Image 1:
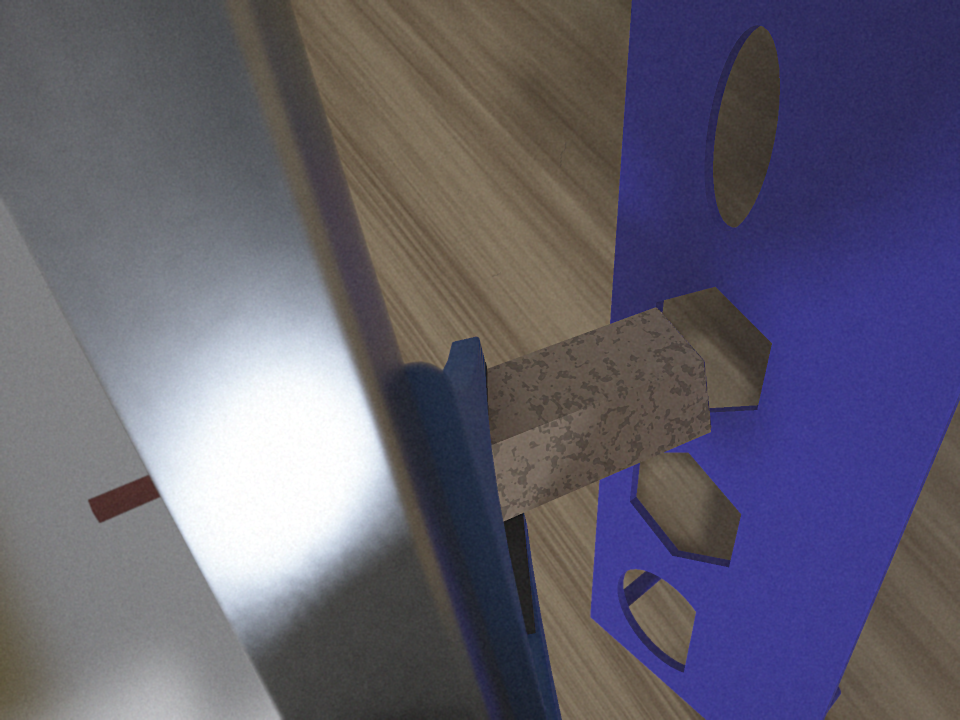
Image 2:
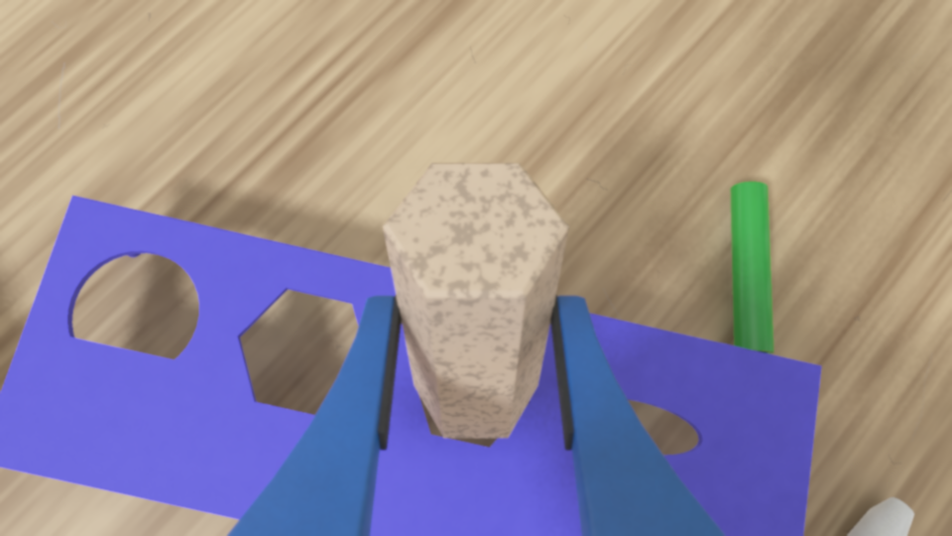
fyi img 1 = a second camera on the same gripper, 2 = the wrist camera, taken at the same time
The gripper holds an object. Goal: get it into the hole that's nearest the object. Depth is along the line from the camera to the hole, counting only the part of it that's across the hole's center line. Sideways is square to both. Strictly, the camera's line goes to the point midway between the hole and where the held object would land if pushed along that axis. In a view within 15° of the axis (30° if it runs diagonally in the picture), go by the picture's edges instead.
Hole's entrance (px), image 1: [704, 353]
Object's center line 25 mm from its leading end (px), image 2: [476, 340]
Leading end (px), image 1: [668, 374]
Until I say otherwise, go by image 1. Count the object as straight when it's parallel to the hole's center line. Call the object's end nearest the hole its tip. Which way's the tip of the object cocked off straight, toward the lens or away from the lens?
Toward
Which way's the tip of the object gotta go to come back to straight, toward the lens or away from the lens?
Away
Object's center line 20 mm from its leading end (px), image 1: [578, 409]
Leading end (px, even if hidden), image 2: [476, 386]
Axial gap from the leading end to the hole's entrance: 12.4 mm
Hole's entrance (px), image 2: [471, 388]
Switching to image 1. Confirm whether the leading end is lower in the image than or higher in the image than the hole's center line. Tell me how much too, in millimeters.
0.1 mm higher
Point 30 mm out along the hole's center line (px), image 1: [607, 409]
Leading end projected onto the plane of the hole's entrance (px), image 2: [472, 389]
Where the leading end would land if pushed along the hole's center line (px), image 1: [704, 353]
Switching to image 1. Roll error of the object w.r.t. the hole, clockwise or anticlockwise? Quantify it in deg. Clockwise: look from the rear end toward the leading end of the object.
11.6 deg anticlockwise
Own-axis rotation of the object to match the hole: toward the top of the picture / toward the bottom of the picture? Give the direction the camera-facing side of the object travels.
Down
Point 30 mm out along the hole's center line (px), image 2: [481, 381]
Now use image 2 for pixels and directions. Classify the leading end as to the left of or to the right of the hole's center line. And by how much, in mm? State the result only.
0.2 mm right
